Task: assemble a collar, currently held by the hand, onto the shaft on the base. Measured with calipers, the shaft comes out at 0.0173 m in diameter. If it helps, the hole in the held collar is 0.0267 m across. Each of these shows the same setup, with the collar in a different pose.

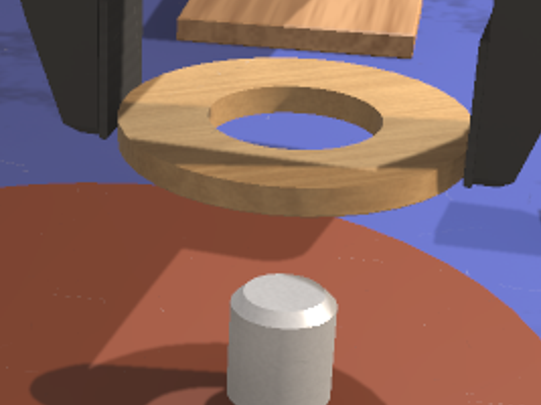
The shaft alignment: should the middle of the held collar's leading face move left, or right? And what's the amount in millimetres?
0.0 mm

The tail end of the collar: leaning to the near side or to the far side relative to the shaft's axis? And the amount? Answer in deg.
0.0 degrees

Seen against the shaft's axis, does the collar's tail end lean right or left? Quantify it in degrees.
0.0 degrees

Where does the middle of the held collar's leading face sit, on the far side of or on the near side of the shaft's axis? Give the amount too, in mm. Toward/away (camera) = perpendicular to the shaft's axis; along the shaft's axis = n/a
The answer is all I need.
0.0 mm

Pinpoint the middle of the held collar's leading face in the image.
(293, 144)

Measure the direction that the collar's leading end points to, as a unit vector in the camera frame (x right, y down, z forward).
[-0.01, 0.88, 0.47]

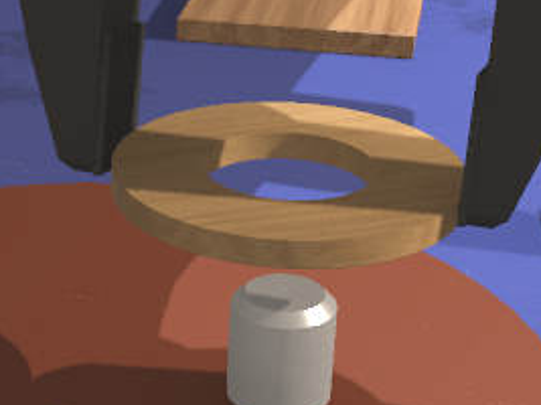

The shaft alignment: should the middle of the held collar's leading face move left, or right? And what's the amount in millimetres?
right, 0.6 mm

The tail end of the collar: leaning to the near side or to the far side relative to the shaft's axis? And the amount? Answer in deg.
far side, 0.1 degrees

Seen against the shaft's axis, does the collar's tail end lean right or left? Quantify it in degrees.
right, 0.3 degrees

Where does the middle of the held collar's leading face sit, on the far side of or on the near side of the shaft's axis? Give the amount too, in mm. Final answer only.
near side, 3.0 mm

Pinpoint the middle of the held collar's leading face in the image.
(286, 191)

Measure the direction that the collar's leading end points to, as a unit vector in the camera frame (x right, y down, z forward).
[-0.01, 0.88, 0.47]

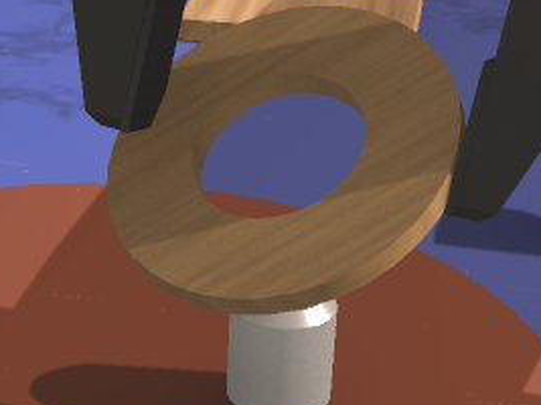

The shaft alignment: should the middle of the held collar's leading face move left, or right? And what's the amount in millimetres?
right, 1.0 mm

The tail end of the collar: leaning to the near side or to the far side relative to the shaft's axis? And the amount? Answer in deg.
near side, 29.3 degrees

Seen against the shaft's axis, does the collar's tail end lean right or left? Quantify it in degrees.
left, 18.0 degrees

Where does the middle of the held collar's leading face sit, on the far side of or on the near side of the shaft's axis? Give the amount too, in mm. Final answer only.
near side, 7.3 mm

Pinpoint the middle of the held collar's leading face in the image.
(285, 162)

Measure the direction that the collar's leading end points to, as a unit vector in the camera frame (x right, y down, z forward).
[0.35, 0.54, 0.77]

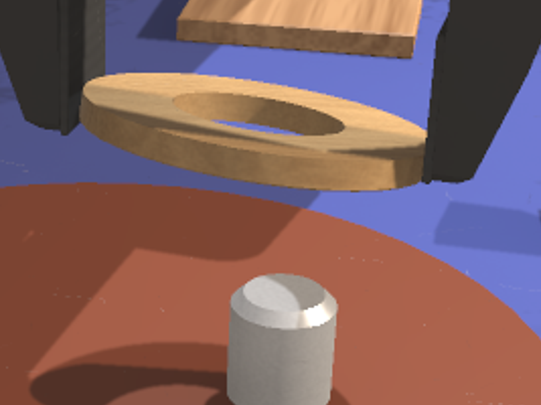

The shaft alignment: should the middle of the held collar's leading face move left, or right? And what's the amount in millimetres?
right, 6.1 mm

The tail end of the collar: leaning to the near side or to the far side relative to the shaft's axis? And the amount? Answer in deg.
far side, 9.9 degrees

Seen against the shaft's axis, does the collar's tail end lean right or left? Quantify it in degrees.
right, 6.5 degrees

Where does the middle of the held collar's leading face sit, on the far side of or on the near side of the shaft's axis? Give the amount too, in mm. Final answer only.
near side, 0.8 mm

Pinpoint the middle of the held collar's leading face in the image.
(253, 141)

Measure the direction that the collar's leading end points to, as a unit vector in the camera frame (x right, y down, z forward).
[-0.14, 0.94, 0.32]

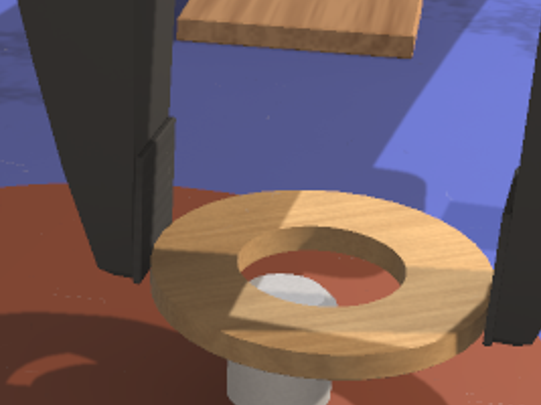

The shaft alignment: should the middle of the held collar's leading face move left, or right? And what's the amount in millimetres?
left, 5.5 mm

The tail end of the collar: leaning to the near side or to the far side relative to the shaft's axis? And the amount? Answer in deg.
near side, 2.1 degrees

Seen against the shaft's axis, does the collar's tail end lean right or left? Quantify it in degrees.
right, 0.8 degrees

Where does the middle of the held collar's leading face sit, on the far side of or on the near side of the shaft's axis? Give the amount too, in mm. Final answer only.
near side, 1.1 mm

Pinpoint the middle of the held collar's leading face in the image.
(319, 289)

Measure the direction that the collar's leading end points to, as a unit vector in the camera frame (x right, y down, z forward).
[-0.02, 0.87, 0.50]

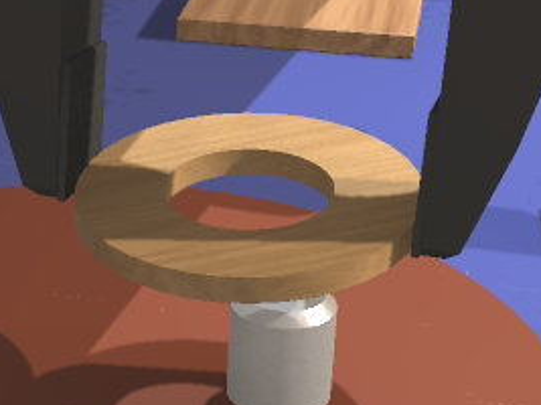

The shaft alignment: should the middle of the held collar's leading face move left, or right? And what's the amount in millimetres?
right, 6.4 mm

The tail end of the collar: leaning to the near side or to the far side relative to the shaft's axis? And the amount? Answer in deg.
near side, 4.3 degrees

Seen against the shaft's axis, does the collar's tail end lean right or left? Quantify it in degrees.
left, 2.1 degrees

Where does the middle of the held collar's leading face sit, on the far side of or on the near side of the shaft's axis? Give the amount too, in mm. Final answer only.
near side, 1.0 mm

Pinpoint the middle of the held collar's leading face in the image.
(248, 213)

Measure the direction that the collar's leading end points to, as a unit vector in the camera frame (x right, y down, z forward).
[0.04, 0.85, 0.53]

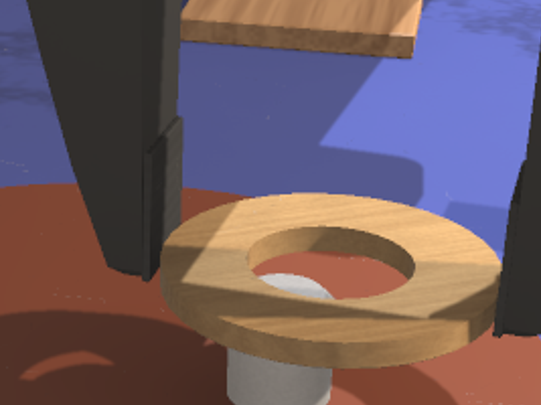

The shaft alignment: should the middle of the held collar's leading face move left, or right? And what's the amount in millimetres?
left, 7.0 mm

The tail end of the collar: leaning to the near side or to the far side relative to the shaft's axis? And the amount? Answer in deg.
far side, 0.6 degrees

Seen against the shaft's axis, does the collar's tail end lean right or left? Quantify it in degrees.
left, 0.3 degrees

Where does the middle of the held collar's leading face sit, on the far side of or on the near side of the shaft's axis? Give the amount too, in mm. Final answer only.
near side, 0.1 mm

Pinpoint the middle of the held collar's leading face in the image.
(328, 286)

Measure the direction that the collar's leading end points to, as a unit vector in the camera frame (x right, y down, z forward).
[0.00, 0.89, 0.46]

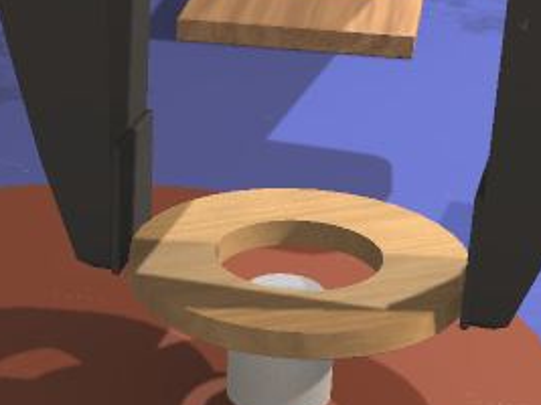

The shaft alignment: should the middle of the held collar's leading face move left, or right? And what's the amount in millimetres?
left, 2.0 mm

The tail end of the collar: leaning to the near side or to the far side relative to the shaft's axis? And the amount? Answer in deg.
far side, 1.2 degrees

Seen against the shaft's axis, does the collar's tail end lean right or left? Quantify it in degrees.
left, 0.3 degrees

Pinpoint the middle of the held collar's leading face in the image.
(297, 279)

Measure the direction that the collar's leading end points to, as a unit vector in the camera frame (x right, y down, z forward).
[-0.01, 0.89, 0.45]
